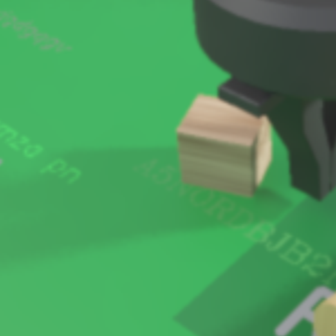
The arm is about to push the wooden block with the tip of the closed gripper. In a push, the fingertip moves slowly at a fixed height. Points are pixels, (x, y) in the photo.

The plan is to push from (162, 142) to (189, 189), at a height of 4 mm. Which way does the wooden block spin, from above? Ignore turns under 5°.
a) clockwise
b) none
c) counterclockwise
c
